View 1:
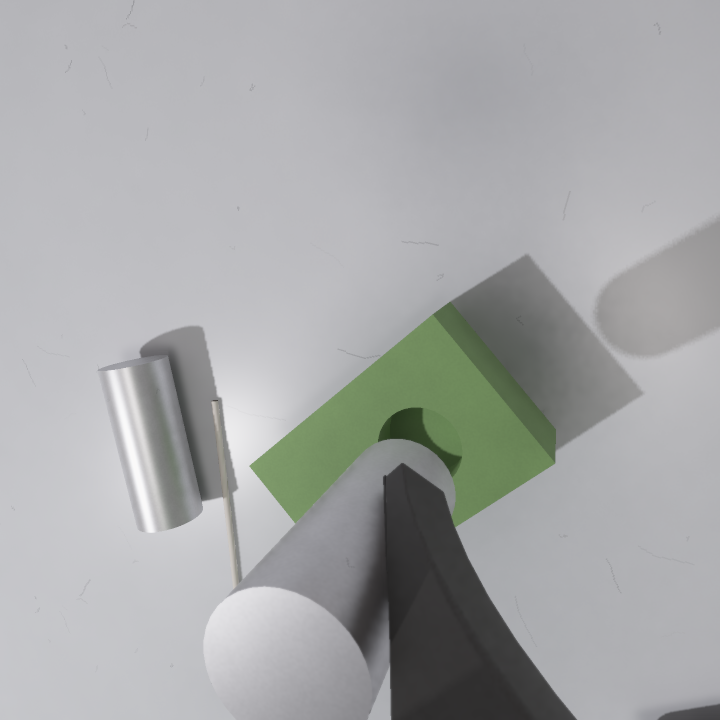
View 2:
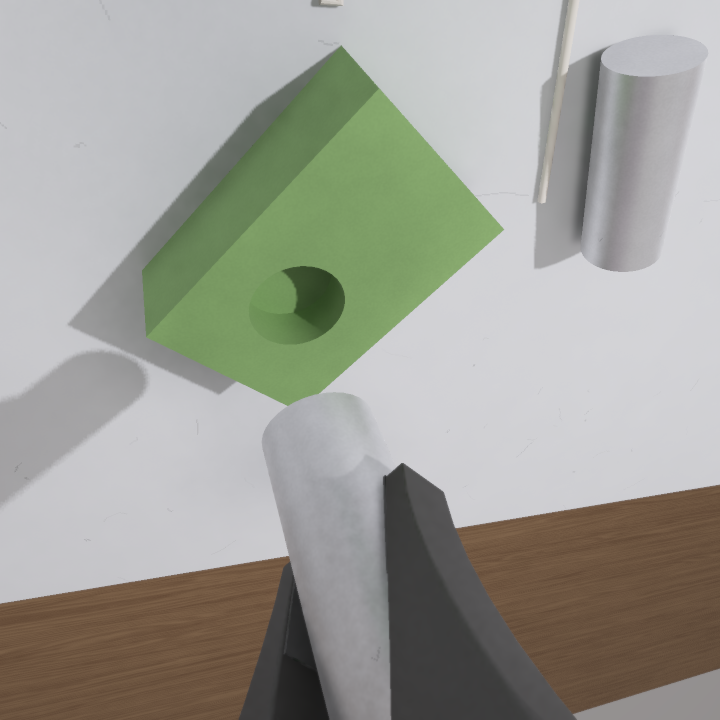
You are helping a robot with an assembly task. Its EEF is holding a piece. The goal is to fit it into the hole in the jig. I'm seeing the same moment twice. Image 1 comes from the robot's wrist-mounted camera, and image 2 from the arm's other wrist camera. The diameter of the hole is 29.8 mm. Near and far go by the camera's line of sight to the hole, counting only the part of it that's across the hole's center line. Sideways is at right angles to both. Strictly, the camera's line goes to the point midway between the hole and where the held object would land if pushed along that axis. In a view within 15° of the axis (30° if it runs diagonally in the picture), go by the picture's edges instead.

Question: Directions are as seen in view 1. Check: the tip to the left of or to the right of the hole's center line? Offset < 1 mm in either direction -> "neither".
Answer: Right

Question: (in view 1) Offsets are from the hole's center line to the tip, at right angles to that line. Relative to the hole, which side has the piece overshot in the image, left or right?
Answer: Right

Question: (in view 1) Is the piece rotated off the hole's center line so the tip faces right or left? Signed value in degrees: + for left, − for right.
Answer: -1

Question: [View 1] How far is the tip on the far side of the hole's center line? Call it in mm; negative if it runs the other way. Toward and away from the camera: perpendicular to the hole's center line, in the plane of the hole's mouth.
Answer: -6.8

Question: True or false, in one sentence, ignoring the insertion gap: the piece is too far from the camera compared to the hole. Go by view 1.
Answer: False, it is not too far from the camera.
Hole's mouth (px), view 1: [419, 448]
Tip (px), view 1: [401, 490]
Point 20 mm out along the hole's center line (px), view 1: [405, 471]
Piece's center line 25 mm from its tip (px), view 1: [373, 533]
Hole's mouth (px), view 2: [297, 307]
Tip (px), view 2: [318, 432]
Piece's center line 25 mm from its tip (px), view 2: [346, 515]
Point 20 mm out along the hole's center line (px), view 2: [313, 350]
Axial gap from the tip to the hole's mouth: 44.9 mm
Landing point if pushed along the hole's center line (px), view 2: [283, 323]
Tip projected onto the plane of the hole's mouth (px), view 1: [433, 436]
